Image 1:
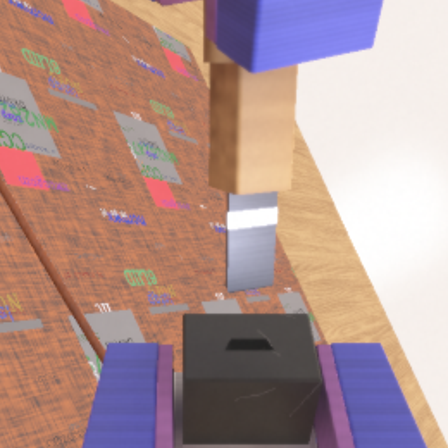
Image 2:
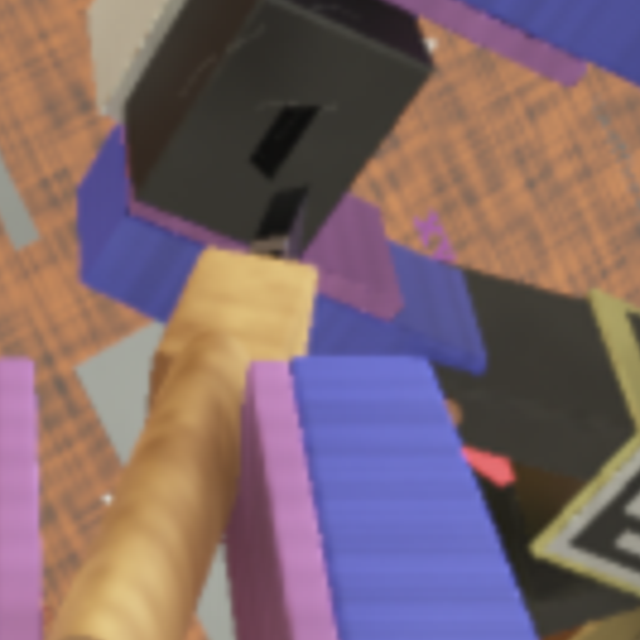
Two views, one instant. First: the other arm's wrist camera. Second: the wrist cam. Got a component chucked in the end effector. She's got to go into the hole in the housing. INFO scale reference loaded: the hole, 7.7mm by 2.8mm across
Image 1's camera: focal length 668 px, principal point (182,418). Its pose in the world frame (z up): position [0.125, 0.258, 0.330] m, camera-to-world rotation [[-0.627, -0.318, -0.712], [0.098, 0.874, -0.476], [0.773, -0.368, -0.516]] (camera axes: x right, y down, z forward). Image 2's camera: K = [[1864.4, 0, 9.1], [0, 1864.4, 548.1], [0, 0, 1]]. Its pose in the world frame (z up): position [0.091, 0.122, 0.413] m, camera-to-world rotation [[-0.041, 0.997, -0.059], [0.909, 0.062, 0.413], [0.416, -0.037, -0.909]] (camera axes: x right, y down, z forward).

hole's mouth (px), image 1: (249,344)
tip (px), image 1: (246,287)
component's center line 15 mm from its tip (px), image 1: (249,176)
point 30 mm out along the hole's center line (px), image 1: (267,156)
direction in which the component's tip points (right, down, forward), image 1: [0.02, 0.88, 0.47]
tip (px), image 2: (286,225)
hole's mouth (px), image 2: (281,138)
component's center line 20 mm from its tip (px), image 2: (234,355)
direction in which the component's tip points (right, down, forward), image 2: [0.29, -0.57, 0.77]
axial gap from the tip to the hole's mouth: 10.5 mm
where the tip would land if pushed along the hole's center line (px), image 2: (269,149)
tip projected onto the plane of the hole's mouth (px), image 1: (241,343)
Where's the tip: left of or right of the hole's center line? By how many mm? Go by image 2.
1.0 mm left
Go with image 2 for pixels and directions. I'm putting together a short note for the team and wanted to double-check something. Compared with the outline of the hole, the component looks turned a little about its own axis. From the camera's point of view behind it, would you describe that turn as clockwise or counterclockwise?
Counterclockwise
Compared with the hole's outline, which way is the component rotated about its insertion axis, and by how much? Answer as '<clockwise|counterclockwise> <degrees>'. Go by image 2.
counterclockwise 24.8
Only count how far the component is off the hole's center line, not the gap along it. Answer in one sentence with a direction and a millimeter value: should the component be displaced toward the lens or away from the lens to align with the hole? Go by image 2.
It should be displaced 0.7 mm toward the lens.
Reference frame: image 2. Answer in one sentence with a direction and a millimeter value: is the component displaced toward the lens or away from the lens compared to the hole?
It is displaced 0.7 mm away from the lens.
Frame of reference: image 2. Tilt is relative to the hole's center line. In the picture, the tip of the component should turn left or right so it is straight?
left
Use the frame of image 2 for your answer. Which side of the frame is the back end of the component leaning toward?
Left
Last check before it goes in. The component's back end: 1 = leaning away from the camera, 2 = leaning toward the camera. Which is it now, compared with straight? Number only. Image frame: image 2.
2
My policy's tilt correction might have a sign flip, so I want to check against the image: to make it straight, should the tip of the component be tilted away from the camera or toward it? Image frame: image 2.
The tip should be tilted toward the camera.
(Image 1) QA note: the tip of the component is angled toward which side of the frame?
Right
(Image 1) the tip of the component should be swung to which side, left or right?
left
